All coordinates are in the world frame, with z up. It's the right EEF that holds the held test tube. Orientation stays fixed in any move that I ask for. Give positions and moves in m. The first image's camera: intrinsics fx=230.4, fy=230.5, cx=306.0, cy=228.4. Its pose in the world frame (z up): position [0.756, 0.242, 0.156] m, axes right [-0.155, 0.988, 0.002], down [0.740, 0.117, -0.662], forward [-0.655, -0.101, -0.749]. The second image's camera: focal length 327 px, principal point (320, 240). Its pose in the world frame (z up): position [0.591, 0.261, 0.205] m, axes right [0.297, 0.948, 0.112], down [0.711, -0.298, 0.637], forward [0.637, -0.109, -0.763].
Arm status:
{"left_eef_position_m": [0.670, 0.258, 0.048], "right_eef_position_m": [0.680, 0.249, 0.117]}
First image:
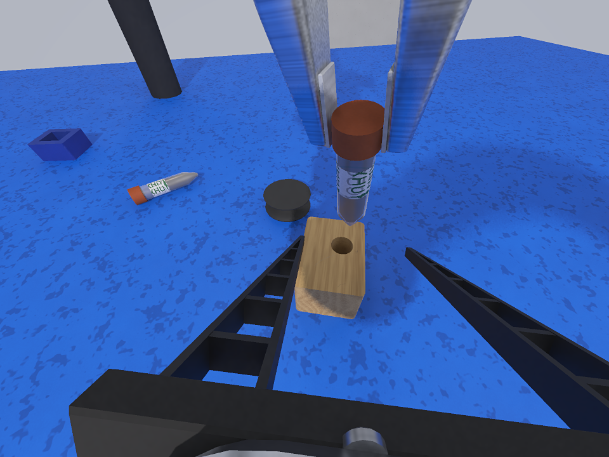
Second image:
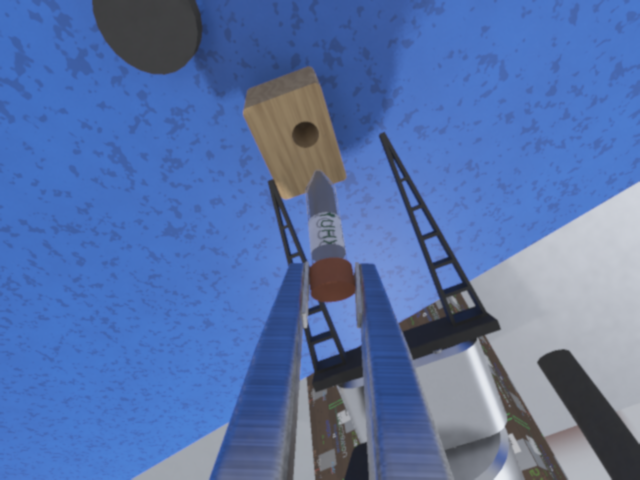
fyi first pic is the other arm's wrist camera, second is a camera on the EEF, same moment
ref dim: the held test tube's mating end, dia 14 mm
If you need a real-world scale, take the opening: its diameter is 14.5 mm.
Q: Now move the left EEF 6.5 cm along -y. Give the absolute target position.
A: [0.670, 0.193, 0.048]

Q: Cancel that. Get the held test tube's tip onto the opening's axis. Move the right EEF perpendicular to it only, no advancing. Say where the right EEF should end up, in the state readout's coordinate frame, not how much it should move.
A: [0.673, 0.248, 0.117]
